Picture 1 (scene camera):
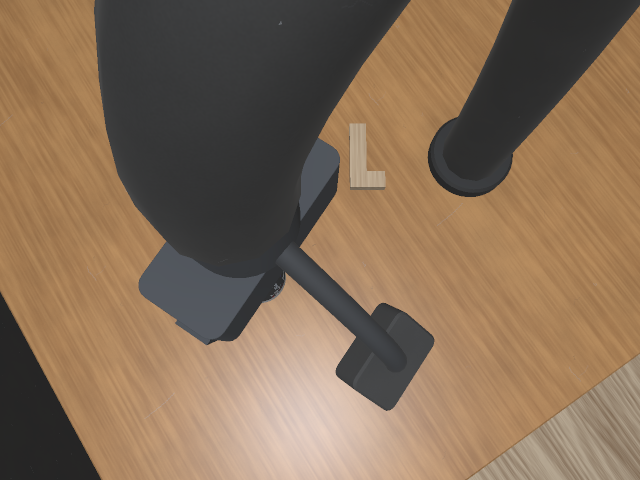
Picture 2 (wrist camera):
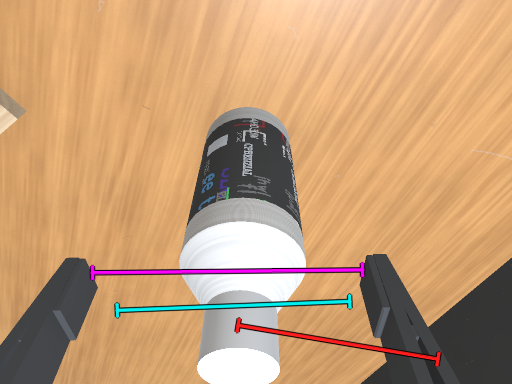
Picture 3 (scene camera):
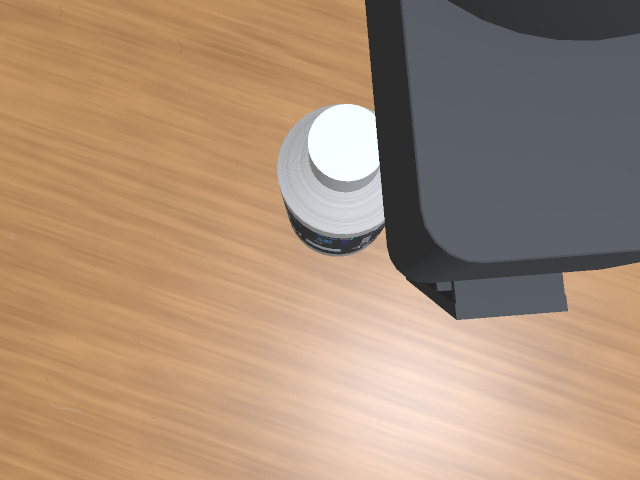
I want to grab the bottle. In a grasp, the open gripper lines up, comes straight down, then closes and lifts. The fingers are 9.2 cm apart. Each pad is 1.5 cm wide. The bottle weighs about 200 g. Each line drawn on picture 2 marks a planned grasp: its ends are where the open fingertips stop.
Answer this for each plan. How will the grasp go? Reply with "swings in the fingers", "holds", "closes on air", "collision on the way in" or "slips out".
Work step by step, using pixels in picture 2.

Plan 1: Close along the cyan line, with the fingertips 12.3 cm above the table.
Open fingertips: (117, 310) and (349, 301)
Way in: clear.
The fingers overlap it by 2.6 cm from their tips.
Width at the pads: 2.9 cm
Once gripped, the pads press on it about 20° from head-on.
Weight: about 200 g
Center of mass: (245, 206), 0.1 cm horizontally from the middle of where it's gripped
The pads can hold that.
Answer: holds
